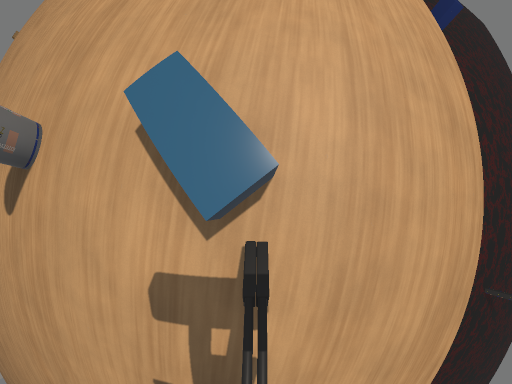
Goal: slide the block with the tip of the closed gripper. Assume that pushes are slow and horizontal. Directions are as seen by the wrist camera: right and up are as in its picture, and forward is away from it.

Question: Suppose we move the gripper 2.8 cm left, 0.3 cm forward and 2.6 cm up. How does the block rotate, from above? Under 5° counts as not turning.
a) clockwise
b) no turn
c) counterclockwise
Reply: a
